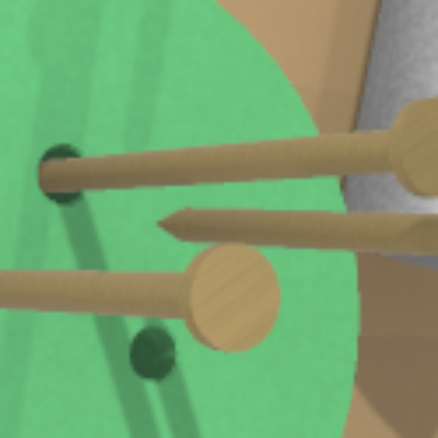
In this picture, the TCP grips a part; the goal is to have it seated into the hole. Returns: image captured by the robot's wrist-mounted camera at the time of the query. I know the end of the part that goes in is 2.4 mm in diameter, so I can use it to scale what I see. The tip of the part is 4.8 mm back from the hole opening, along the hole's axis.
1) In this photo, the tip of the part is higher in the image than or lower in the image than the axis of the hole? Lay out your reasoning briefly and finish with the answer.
Tip at (158, 223), hole at (155, 354)
Gap along the axis ≈ 4.8 mm
Pushed straight in, it lands at (122, 224)
Its miss has a component of 128.2 px up in the image
Scale that way ≈ 13.92 px/mm
Offset = 128.2 / 13.92 = 9.2 mm
So: higher
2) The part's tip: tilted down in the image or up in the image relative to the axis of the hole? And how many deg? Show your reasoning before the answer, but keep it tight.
Tip at (158, 223)
20 mm back along its center line: (338, 231)
If it were straight, that would be at (338, 219)
The difference has a component of 11.9 px down in the image
At about 16.75 px/mm, that's 11.9 / 16.75 = 0.7 mm
Its tail end leans asin(0.7 / 20) = 2° that way, so its tip points up in the image
So: 2° up
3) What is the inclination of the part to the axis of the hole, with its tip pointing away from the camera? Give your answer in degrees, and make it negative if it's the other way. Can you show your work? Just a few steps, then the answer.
Tip at (158, 223)
20 mm back along its center line: (338, 231)
If it were straight, that would be at (338, 219)
The difference has a component of 0.7 px farther from the camera
At about 13.27 px/mm, that's 0.7 / 13.27 = 0.1 mm
Its tail end leans asin(0.1 / 20) = 0° that way
So: 0
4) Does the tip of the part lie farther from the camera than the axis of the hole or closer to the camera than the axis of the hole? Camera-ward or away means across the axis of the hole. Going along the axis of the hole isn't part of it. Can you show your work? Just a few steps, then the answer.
Tip at (158, 223), hole at (155, 354)
Gap along the axis ≈ 4.8 mm
Pushed straight in, it lands at (122, 224)
Its miss has a component of 36.9 px closer to the camera
Scale that way ≈ 11.82 px/mm
Offset = 36.9 / 11.82 = 3.1 mm
So: closer
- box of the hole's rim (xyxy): [132, 327, 178, 381]
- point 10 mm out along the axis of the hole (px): (234, 361)
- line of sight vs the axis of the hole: 32°
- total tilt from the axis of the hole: 2°
